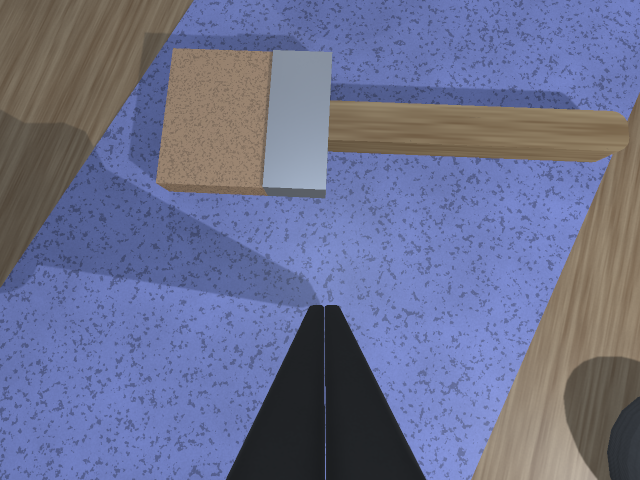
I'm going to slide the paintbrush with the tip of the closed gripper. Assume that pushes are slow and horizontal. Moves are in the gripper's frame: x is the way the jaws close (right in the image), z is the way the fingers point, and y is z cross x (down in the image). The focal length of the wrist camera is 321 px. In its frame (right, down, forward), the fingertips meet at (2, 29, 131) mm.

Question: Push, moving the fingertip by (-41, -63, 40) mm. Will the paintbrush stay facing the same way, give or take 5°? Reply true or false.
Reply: false

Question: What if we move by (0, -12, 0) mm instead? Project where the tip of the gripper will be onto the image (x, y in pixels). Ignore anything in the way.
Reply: (324, 287)

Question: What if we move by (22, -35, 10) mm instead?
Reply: (379, 221)
